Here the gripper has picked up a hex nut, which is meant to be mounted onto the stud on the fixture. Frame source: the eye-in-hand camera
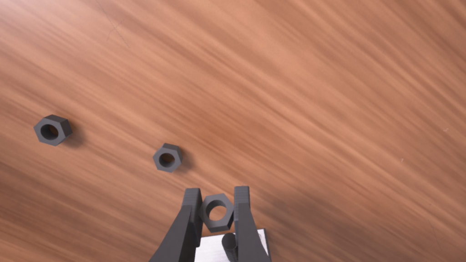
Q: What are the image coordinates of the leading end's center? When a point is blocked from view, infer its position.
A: x=219, y=215
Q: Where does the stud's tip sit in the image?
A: x=229, y=241
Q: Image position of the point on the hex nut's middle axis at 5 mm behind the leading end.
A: x=217, y=212
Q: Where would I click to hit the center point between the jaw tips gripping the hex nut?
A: x=218, y=199
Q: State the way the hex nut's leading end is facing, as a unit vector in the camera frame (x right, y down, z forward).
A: [0.13, 0.59, 0.79]
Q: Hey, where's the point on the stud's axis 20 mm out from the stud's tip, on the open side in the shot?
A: x=226, y=231
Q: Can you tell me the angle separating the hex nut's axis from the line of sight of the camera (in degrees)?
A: 21
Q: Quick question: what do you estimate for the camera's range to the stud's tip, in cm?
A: 15.9 cm
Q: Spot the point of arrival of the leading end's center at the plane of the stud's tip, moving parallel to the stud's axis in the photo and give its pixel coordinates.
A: x=224, y=230
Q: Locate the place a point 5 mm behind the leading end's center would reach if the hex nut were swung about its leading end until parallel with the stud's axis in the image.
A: x=218, y=212
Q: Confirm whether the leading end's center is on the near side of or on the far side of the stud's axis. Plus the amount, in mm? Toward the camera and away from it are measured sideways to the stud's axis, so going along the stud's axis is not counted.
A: 7 mm to the far side
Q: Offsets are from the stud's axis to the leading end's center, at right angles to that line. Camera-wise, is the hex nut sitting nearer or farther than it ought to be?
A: farther
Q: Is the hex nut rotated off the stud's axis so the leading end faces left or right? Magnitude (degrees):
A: 4° right
